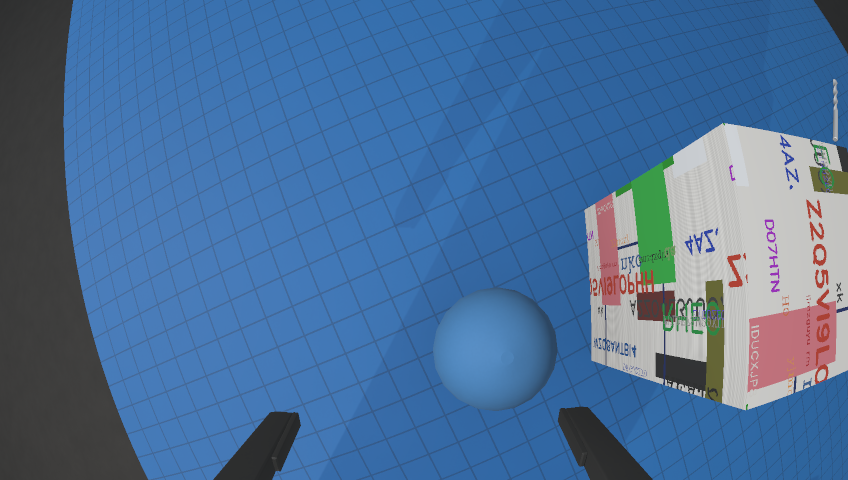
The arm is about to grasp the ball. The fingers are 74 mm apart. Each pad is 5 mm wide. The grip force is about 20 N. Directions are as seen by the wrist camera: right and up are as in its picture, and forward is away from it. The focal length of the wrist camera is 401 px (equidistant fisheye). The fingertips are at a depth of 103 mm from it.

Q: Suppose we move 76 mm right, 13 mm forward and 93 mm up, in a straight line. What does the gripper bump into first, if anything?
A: The box

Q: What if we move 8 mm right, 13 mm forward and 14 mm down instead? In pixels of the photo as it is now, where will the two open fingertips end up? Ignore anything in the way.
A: [338, 441] and [564, 434]
